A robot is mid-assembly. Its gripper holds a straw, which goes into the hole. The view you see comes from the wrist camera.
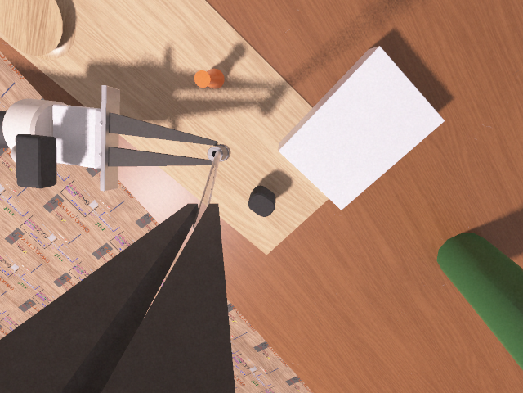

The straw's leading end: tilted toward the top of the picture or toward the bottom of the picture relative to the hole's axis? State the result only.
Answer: Up

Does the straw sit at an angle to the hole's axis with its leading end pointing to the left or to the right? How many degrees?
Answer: 7° left

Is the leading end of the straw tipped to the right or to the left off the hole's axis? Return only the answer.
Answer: Left

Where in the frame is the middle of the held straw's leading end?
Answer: (218, 154)

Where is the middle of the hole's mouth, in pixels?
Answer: (215, 154)

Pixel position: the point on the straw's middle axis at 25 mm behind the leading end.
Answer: (216, 159)

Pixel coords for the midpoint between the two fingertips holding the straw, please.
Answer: (204, 208)

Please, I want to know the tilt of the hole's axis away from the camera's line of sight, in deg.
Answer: 11

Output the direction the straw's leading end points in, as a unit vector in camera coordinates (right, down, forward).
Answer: [-0.08, -0.34, 0.94]

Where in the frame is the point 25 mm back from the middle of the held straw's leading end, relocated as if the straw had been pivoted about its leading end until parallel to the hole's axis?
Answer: (213, 155)

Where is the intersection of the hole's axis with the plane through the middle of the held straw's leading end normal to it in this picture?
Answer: (214, 154)

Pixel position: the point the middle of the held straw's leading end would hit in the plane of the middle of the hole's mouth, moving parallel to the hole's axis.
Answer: (218, 154)
